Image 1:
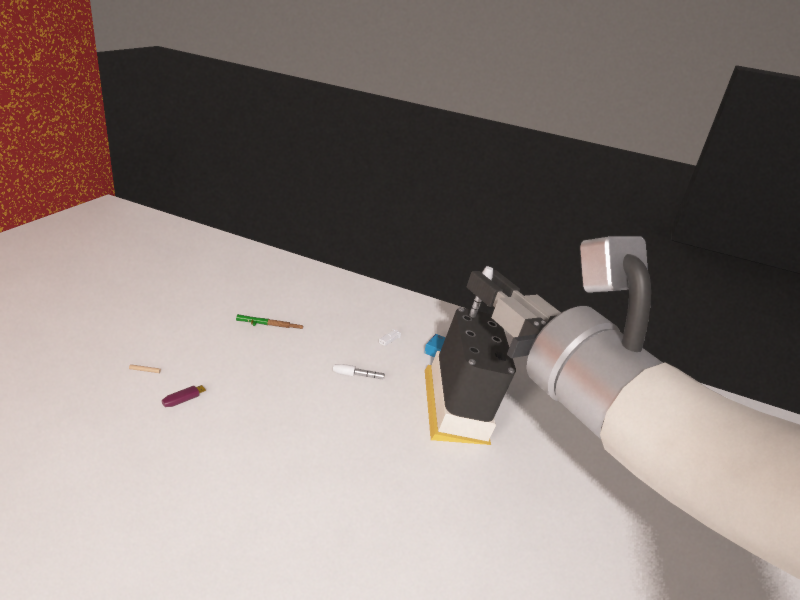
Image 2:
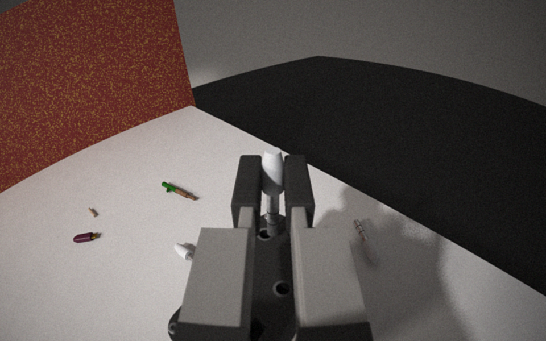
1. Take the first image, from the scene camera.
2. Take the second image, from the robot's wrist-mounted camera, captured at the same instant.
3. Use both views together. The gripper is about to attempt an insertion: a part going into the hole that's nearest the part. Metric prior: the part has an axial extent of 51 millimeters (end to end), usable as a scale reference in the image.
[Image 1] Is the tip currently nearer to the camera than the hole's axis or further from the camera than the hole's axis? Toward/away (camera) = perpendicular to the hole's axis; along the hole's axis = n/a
Further

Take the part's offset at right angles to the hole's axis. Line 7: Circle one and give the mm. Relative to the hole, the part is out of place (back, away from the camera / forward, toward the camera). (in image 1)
Back, away from the camera, 2.4 mm

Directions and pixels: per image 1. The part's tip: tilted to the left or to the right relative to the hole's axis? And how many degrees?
Right, 2°

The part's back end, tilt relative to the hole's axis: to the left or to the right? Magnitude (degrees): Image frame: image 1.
Left, 2°

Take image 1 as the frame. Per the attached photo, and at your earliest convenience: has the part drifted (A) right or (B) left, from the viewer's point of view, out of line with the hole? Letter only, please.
A

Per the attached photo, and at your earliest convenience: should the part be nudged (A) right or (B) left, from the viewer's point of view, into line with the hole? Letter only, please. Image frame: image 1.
B

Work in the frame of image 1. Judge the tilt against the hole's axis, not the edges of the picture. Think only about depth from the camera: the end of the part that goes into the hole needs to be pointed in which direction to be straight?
Away from the camera

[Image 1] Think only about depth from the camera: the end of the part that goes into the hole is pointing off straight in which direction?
Toward the camera
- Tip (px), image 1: (472, 316)
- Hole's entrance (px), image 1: (467, 318)
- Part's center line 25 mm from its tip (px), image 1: (480, 293)
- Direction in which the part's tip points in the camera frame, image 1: [-0.24, 0.85, 0.46]
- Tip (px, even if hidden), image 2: (272, 233)
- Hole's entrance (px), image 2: (265, 234)
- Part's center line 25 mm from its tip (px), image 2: (272, 197)
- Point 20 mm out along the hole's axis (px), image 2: (264, 208)
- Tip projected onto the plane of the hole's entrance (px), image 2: (272, 235)
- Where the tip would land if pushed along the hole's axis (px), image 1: (471, 318)
